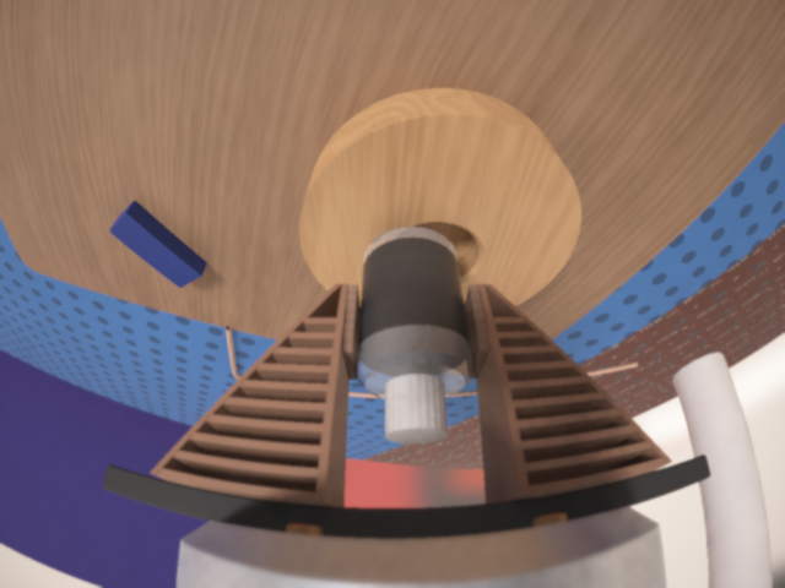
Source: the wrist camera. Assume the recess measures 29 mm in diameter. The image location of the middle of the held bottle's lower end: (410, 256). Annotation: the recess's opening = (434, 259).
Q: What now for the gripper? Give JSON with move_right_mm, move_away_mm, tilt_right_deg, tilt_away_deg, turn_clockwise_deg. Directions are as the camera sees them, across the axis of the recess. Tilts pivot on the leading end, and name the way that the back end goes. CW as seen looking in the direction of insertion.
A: {"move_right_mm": 7.2, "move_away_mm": 7.0, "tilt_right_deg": 0, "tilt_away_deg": 0, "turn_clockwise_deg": 0}
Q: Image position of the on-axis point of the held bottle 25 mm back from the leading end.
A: (413, 329)
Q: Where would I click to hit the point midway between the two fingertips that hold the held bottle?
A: (412, 301)
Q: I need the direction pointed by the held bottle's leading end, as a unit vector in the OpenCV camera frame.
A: [0.00, -0.79, 0.61]
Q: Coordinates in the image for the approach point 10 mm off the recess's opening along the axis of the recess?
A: (436, 284)
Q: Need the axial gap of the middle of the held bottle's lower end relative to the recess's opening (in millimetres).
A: 4.4
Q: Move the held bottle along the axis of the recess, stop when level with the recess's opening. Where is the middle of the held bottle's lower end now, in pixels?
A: (409, 245)
